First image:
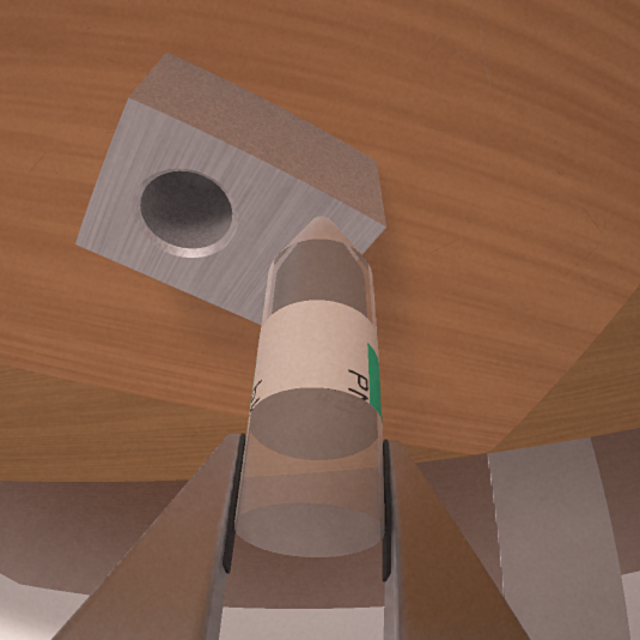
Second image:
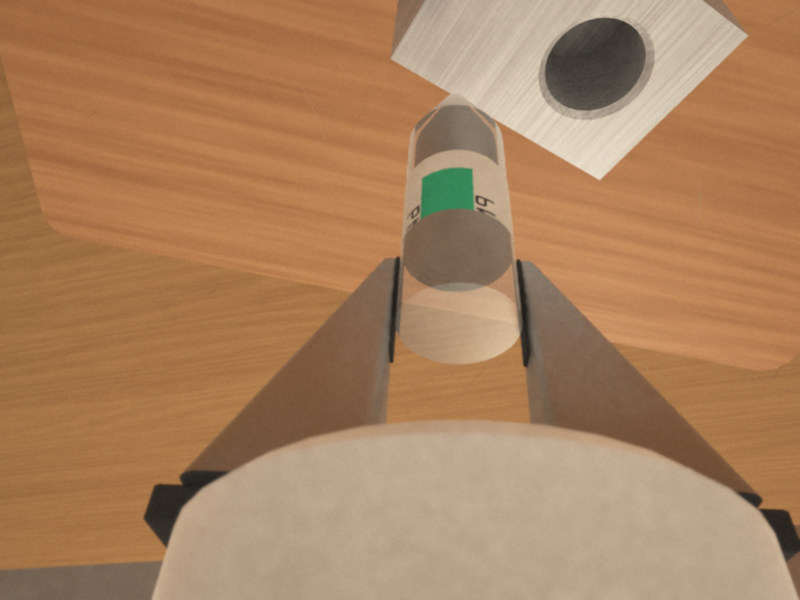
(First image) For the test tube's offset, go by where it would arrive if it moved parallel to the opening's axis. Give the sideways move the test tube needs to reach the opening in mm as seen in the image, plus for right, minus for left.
-37.7 mm

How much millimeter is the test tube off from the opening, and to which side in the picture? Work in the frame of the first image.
37.7 mm to the right

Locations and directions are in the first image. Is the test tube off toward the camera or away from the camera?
toward the camera
